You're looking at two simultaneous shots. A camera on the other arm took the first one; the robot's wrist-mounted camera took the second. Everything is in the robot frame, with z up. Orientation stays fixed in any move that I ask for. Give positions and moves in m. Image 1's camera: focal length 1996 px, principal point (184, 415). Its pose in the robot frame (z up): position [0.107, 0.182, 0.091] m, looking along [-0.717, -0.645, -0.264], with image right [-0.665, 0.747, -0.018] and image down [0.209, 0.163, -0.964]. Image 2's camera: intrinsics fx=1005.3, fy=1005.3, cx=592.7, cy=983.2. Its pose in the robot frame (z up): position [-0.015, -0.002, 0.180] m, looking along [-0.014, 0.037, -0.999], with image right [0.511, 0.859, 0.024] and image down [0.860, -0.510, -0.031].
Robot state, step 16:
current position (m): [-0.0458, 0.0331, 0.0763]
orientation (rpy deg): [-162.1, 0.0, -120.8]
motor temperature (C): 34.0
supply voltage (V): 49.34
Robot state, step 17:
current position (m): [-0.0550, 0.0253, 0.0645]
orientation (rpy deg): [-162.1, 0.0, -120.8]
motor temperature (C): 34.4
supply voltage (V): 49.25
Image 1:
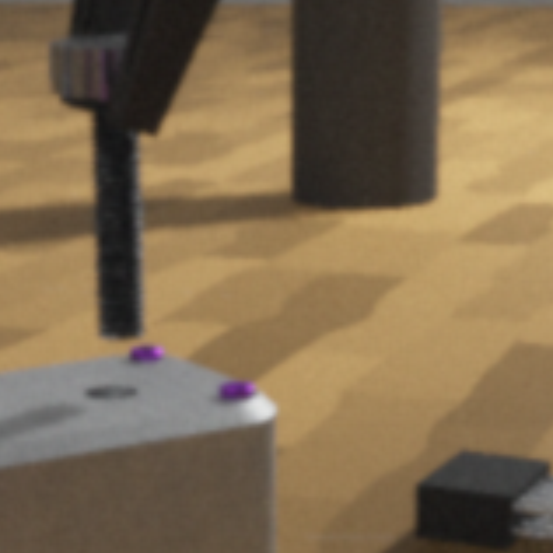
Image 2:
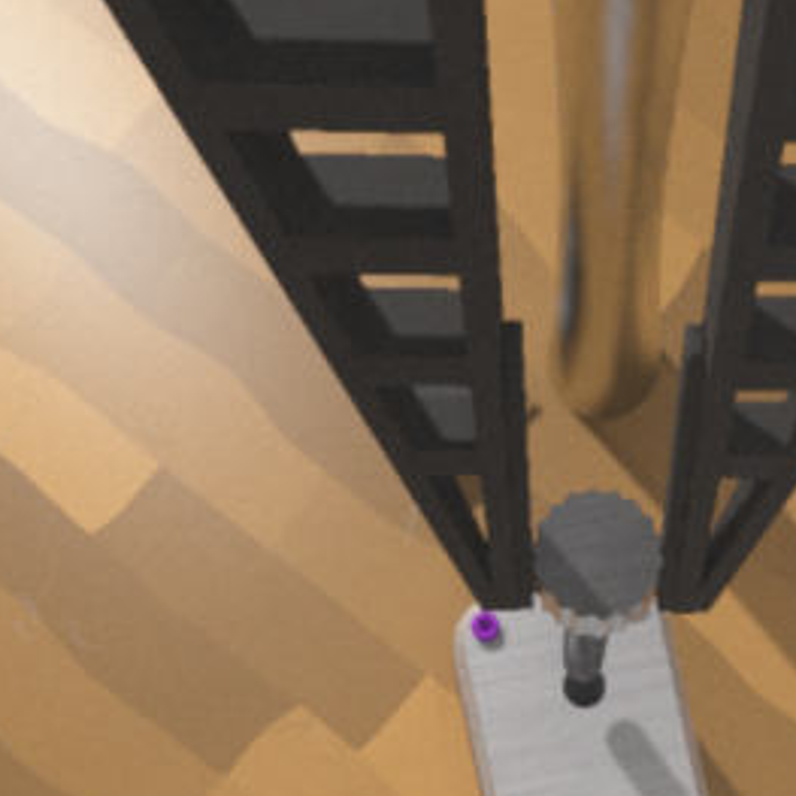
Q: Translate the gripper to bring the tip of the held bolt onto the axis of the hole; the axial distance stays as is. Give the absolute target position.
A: [-0.0535, 0.0248, 0.0645]
